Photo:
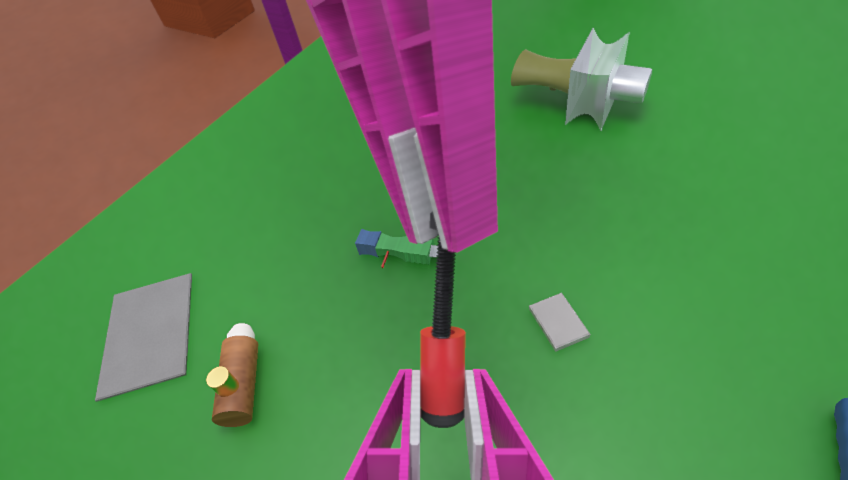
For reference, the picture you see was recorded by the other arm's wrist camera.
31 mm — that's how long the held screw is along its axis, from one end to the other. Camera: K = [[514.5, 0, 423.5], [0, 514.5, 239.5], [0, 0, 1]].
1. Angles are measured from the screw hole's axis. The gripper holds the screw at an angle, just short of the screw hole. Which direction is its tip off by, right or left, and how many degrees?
Left, 3 degrees

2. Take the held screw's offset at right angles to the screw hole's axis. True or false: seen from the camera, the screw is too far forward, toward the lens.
True
